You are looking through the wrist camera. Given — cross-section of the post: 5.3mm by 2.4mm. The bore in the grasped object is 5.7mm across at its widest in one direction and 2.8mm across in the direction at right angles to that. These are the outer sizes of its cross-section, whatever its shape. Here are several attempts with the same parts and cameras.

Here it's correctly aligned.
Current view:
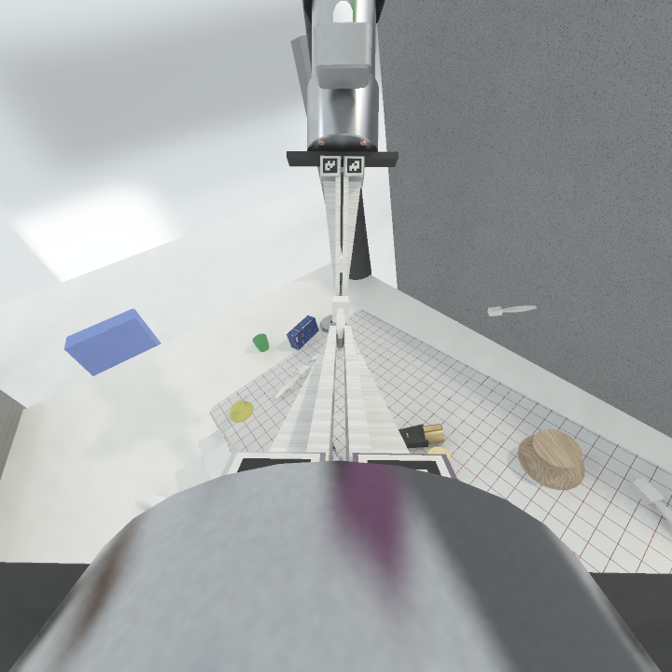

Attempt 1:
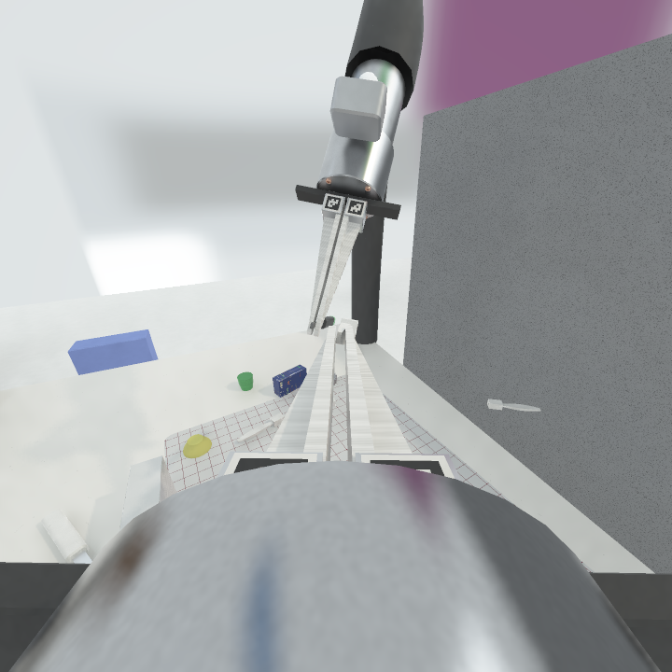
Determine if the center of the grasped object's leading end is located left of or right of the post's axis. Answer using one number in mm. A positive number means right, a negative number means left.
30.1
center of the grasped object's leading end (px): (349, 328)
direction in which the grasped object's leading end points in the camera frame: [0.10, -0.07, 0.99]

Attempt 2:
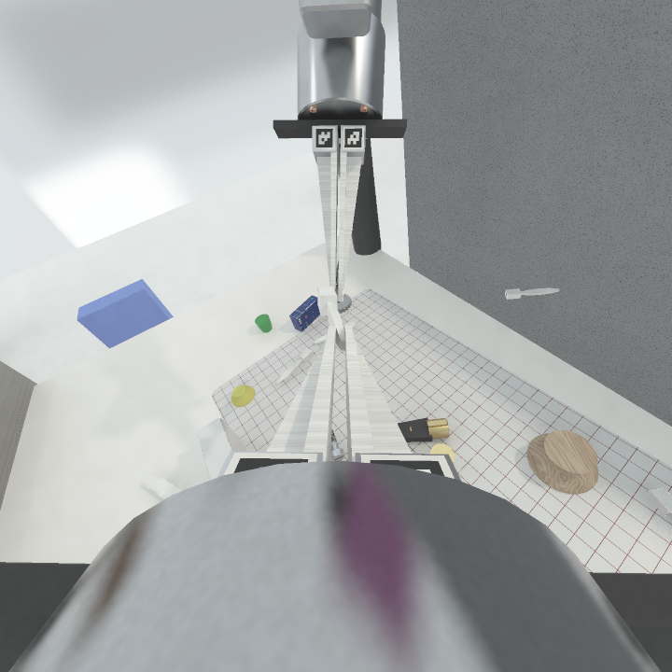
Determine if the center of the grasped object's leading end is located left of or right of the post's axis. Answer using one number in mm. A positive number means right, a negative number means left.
-7.5
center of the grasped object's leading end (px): (325, 296)
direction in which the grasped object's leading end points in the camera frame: [-0.14, -0.41, 0.90]

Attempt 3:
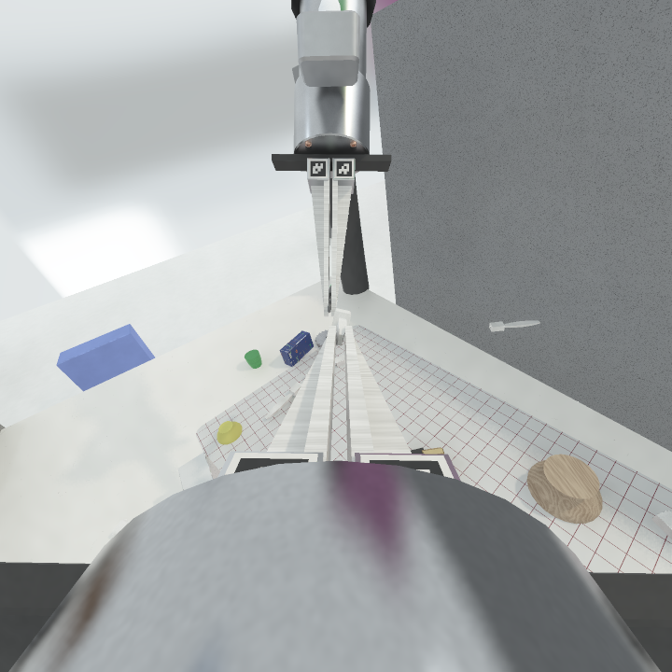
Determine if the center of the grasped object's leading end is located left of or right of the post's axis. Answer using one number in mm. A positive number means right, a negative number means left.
9.1
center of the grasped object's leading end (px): (341, 318)
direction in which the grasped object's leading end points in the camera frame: [0.01, -0.18, 0.98]

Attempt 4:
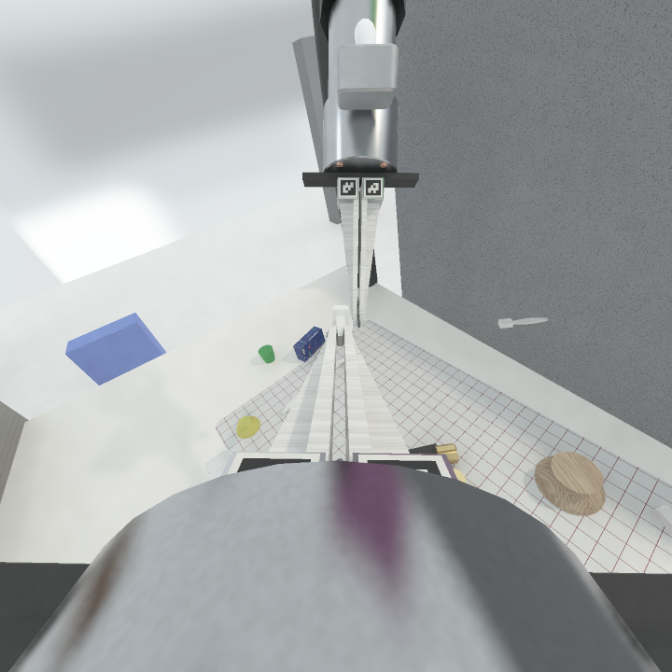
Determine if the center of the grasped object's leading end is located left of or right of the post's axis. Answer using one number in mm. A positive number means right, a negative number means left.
-13.4
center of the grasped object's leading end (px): (340, 314)
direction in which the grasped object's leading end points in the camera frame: [0.01, -0.22, 0.98]

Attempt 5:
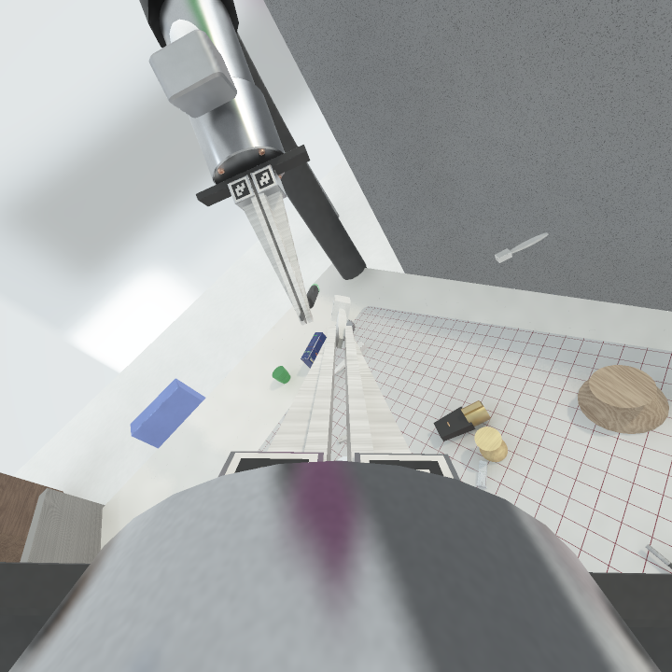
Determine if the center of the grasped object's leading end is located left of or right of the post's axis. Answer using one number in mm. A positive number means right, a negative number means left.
30.5
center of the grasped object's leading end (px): (340, 305)
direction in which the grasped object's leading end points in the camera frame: [0.01, -0.32, 0.95]

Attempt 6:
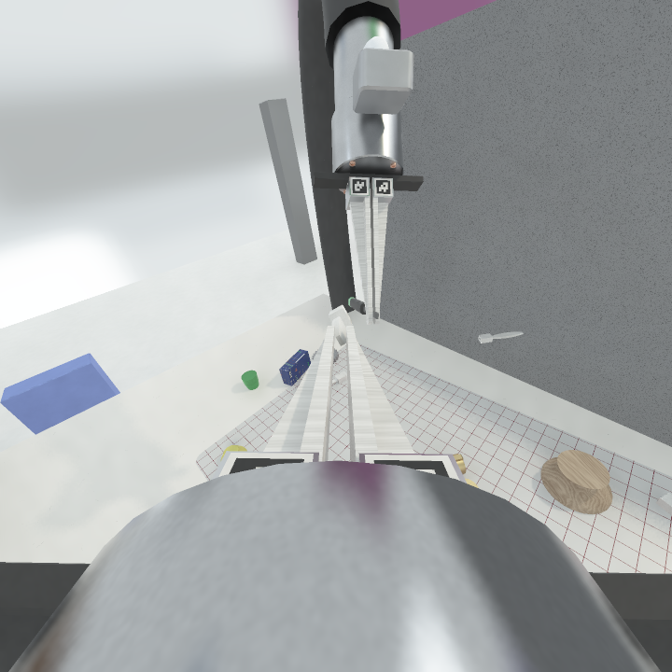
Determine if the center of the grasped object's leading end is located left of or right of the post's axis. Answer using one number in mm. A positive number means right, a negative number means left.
-30.6
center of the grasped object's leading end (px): (340, 316)
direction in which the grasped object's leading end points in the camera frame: [0.01, -0.20, 0.98]
